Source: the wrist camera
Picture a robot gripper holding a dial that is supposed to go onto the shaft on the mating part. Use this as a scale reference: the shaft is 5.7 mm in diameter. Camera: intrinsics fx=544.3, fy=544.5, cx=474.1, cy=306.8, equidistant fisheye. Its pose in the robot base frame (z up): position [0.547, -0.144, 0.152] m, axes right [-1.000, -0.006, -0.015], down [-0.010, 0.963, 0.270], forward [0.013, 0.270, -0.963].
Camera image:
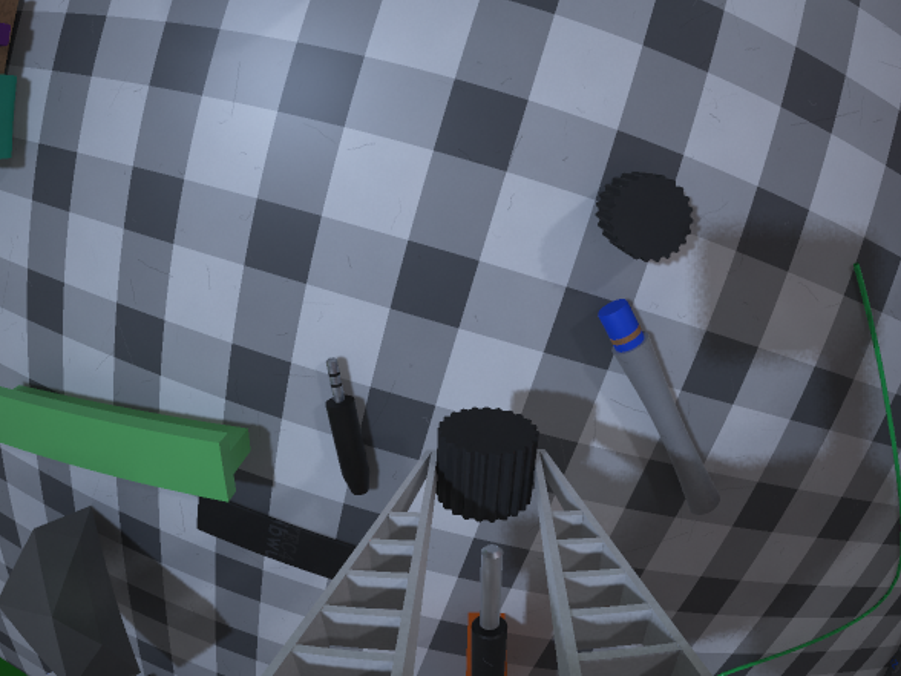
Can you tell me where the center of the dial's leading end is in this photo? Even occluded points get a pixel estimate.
(483, 493)
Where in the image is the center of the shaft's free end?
(492, 548)
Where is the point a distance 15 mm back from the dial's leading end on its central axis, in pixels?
(487, 440)
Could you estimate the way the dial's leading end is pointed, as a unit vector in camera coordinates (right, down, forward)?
[-0.05, 0.96, 0.27]
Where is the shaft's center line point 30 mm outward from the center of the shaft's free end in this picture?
(494, 450)
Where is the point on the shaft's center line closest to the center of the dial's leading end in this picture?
(493, 493)
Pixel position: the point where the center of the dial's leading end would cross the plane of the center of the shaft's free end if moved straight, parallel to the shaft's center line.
(482, 549)
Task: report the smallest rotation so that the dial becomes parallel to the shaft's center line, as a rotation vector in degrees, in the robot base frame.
[0, 0, 3]
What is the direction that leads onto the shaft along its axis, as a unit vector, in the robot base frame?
[0.00, 1.00, 0.00]
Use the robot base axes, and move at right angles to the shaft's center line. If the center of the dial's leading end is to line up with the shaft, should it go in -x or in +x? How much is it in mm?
-x, 2 mm
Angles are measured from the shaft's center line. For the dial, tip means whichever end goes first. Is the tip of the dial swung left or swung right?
It's swung left.
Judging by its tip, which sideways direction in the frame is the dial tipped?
Left
